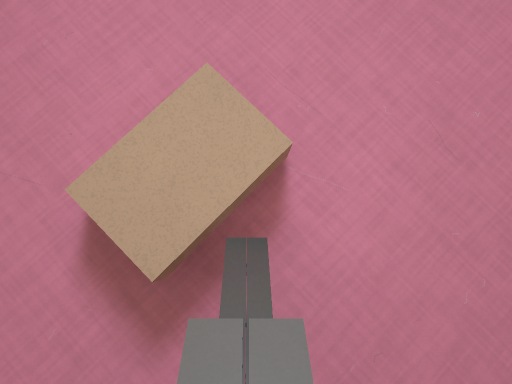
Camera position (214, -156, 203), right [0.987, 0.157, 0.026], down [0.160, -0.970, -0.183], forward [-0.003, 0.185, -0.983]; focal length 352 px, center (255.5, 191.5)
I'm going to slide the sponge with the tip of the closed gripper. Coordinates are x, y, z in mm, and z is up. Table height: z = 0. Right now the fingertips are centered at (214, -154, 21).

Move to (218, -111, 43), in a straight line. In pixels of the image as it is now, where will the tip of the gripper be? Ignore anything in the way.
(269, 162)

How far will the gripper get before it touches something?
All the way

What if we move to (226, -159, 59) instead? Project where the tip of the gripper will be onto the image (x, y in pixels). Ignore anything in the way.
(273, 269)

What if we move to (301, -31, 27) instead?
(437, 56)
